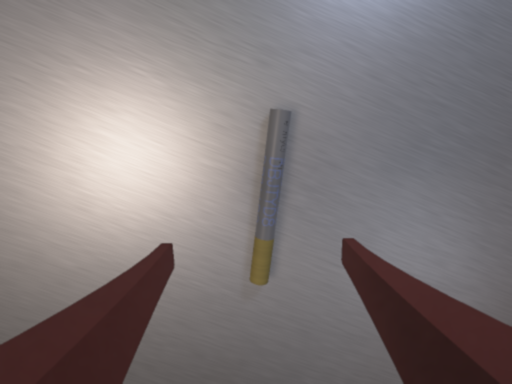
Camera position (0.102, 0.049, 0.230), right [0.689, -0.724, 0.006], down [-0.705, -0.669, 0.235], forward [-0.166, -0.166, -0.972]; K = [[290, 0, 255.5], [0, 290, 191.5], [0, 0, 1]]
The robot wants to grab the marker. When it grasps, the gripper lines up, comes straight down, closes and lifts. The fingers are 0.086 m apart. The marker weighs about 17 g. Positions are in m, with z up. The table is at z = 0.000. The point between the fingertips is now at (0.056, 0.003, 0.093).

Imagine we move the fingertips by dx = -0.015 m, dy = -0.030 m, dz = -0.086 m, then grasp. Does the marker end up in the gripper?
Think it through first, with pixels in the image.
Open fingertips: (217, 243) and (321, 240)
Their height above the table: 0.007 m
Way in: clear.
The fingers overlap it by 0.009 m from their tips.
Width at the pads: 0.016 m
Once gripped, the pads press on it head-on.
Weight: about 17 g
Center of mass: (269, 201), 0.033 m horizontally from the middle of where it's gripped
The pads can hold that.
Answer: Yes

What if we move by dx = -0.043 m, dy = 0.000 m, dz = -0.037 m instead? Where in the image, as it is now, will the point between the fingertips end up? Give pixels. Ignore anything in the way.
(212, 271)
